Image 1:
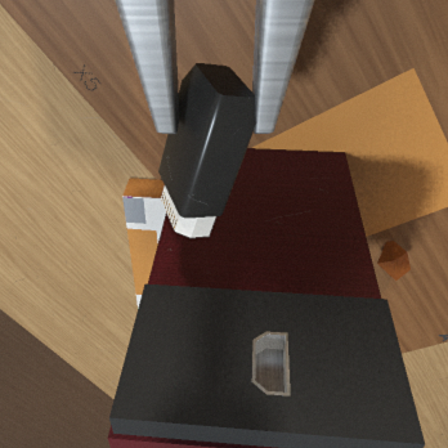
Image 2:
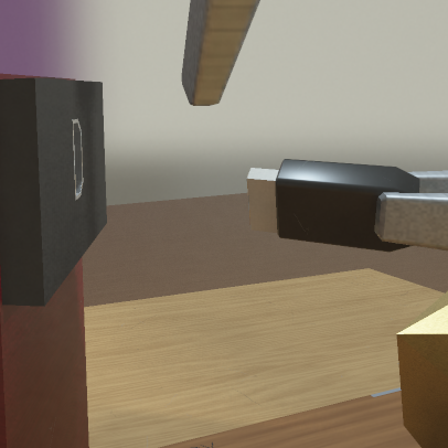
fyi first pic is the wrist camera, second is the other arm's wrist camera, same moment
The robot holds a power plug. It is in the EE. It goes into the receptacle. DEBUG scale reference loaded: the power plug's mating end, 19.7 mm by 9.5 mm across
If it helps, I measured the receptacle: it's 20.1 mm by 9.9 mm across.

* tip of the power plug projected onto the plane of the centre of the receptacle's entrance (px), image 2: (97, 195)
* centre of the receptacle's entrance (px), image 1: (270, 361)
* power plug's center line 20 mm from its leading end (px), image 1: (199, 160)
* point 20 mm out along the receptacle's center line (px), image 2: (149, 157)
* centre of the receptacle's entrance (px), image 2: (78, 158)
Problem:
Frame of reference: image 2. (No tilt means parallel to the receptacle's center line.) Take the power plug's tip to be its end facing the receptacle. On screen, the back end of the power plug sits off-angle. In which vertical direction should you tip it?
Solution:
Up
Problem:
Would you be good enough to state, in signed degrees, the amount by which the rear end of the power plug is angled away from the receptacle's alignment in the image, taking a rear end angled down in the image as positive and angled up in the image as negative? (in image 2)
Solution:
+6°
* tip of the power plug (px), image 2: (251, 195)
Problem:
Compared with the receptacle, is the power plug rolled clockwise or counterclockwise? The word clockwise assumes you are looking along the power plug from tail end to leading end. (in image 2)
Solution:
counterclockwise
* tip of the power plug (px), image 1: (182, 214)
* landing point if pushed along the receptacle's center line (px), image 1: (189, 315)
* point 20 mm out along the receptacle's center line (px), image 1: (274, 324)
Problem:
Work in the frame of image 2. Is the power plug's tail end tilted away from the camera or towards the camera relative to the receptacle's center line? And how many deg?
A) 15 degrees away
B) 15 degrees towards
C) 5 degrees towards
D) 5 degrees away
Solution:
B
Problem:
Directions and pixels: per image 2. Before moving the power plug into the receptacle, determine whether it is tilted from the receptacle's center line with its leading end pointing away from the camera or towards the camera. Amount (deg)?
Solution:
15 degrees away
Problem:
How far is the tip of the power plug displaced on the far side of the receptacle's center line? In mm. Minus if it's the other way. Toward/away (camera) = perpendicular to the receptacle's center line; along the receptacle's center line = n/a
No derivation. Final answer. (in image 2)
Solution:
+31
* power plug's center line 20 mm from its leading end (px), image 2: (321, 202)
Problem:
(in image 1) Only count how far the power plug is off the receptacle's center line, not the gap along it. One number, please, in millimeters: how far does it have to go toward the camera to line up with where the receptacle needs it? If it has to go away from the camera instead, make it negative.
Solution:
+17 mm
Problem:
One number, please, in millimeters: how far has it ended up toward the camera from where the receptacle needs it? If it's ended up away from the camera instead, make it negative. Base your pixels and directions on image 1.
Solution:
-17 mm
